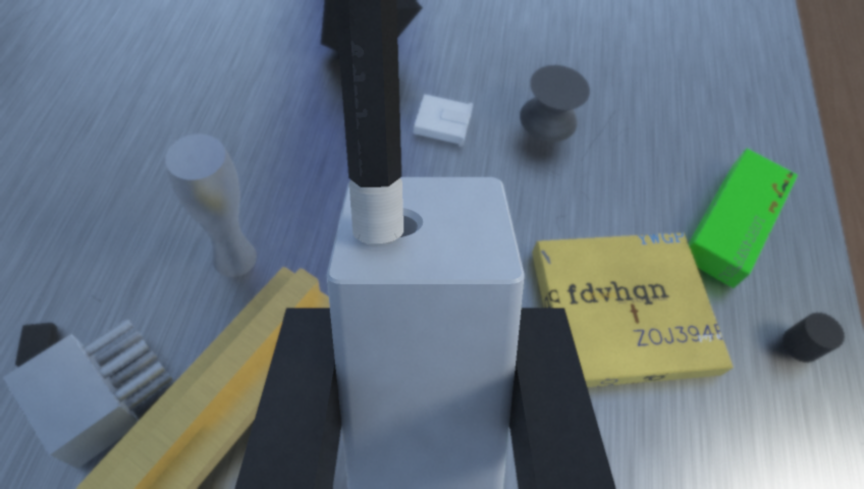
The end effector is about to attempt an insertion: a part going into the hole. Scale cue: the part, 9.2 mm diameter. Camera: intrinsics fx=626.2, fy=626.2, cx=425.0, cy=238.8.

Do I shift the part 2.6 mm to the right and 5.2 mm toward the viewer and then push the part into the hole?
Not yet. That move goes the wrong way. Shift the part 2.6 mm to the right and 5.2 mm away from the viewer. Then push it straight in.
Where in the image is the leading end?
[378, 235]
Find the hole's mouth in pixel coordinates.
[391, 222]
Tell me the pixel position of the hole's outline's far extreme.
[391, 209]
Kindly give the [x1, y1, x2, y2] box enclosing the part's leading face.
[358, 226, 398, 245]
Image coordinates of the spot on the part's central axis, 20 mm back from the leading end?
[372, 131]
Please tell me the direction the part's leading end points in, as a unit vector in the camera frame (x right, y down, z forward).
[0.01, 0.87, 0.50]
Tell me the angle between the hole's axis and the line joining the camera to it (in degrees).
60
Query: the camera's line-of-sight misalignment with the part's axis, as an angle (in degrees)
60
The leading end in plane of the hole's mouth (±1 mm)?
Yes
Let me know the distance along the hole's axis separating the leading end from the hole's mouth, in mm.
0.2
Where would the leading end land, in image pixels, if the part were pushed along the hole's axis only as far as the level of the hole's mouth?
[378, 236]
